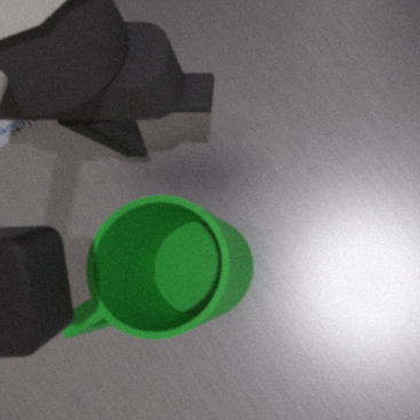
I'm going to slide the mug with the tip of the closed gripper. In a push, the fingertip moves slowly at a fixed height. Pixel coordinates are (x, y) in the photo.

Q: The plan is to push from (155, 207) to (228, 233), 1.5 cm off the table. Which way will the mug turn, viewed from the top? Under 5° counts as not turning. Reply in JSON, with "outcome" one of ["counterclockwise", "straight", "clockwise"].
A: {"outcome": "clockwise"}
